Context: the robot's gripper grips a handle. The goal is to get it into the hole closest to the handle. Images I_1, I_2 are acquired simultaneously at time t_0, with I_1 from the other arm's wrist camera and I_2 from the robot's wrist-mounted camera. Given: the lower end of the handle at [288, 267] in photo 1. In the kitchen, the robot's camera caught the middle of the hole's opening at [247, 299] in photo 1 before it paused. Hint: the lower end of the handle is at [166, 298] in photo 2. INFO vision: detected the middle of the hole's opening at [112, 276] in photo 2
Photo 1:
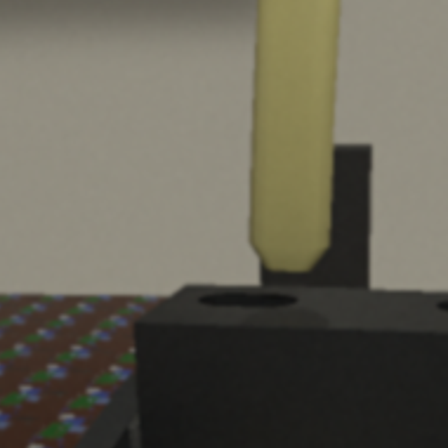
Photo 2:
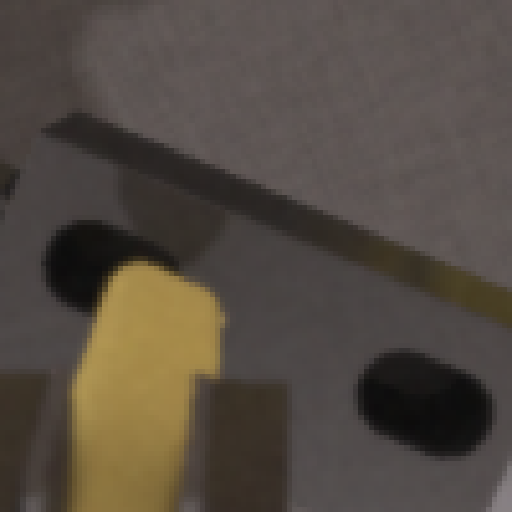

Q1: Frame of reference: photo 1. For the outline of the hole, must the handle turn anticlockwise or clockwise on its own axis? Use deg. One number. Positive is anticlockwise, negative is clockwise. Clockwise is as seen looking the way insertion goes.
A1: 1.6
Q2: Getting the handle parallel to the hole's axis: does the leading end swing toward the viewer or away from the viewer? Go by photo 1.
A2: Toward
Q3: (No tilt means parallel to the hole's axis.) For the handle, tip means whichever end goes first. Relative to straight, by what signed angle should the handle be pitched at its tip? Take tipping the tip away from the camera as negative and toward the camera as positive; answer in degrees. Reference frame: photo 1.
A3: +3.7°
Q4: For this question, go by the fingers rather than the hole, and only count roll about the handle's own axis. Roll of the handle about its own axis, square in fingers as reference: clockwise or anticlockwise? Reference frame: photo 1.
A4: Clockwise
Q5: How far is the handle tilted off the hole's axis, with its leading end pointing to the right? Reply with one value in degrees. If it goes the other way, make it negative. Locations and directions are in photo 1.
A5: -1.4
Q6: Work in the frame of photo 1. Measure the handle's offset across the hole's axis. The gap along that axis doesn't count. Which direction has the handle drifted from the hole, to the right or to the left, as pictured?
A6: It has drifted to the right.
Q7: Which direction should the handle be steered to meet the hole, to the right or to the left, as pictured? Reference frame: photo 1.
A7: It should be steered to the left.
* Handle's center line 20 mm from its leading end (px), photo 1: [292, 144]
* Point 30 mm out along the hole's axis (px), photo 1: [247, 115]
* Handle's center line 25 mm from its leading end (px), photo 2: [154, 355]
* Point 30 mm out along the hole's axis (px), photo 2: [87, 320]
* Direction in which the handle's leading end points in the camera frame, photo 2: [0.00, -0.20, 0.98]
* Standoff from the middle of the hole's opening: 5.4 mm
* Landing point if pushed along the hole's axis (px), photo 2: [168, 290]
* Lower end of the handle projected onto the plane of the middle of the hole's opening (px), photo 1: [288, 299]
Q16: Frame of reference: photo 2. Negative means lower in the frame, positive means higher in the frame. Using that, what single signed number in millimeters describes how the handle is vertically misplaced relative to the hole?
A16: -1.7 mm
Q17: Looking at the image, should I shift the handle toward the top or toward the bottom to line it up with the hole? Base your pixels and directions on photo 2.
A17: Shift it toward the top of the image.
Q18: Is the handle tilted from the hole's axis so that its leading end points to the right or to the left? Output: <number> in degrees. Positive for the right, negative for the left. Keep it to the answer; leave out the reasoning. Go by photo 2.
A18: -0.6
